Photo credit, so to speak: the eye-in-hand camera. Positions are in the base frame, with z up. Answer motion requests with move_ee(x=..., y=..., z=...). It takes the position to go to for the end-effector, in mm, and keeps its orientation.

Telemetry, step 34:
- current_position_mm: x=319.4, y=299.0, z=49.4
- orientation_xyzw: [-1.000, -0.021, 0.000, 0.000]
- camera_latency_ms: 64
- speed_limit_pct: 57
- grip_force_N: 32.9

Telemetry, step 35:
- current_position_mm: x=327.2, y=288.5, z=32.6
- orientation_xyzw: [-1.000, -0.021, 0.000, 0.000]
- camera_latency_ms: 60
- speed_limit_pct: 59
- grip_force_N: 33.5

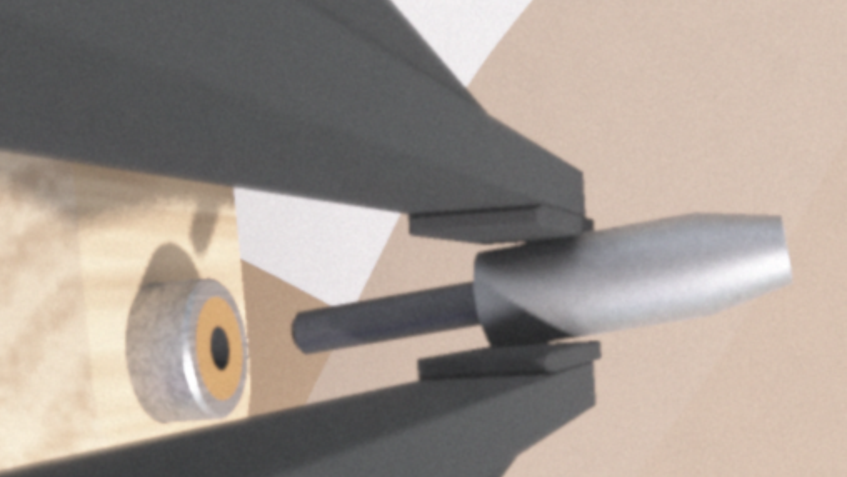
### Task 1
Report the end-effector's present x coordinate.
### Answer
327.2

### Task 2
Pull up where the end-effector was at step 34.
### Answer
x=319.4, y=299.0, z=49.4
